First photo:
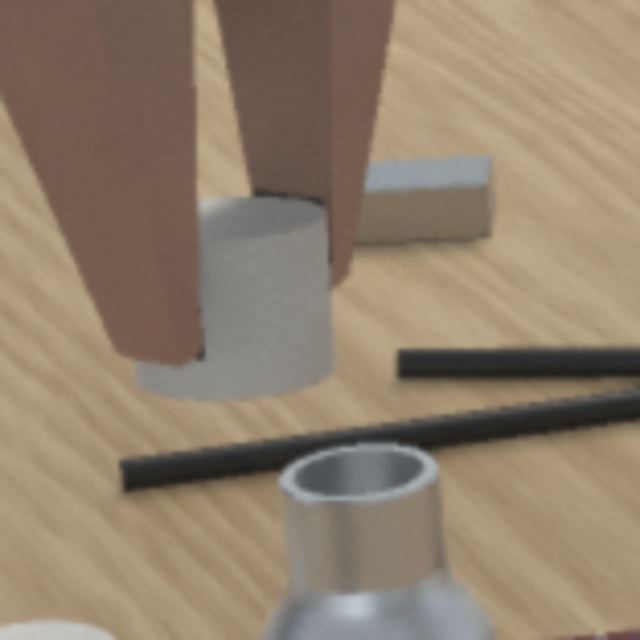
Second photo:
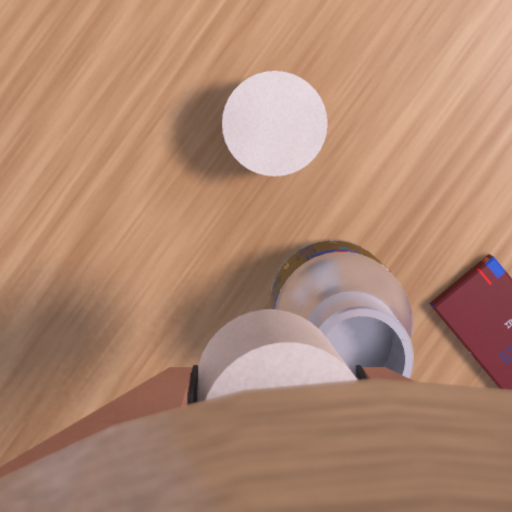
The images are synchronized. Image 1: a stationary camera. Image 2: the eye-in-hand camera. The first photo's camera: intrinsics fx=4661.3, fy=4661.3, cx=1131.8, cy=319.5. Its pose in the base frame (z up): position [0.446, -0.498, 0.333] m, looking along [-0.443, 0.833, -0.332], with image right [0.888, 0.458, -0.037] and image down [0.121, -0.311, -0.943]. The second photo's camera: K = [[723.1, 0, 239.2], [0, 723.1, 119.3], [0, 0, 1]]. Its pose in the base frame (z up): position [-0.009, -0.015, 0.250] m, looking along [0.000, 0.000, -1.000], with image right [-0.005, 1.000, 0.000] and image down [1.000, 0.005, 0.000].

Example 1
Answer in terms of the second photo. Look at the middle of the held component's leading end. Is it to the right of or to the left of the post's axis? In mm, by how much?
Left, 20 mm

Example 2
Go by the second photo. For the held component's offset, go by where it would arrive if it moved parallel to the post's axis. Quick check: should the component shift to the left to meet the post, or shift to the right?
It should shift to the right.

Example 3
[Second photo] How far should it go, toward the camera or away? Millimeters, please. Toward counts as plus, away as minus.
-9 mm

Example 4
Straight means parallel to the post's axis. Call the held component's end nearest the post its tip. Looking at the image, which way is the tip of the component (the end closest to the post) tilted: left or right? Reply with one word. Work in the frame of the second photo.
left

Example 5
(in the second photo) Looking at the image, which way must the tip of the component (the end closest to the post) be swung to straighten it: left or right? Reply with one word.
right
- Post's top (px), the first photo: [358, 472]
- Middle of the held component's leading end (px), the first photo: [236, 375]
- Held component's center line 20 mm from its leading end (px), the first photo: [226, 238]
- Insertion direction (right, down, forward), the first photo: [0.04, 0.94, 0.33]
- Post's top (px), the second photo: [362, 359]
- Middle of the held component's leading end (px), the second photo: [268, 382]
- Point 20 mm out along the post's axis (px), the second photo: [379, 393]
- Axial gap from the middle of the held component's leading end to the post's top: 22 mm
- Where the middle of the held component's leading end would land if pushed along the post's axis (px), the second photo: [264, 346]
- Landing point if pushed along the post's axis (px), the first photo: [251, 521]

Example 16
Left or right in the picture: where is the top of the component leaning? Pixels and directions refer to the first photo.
Right

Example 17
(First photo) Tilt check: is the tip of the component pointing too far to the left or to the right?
left
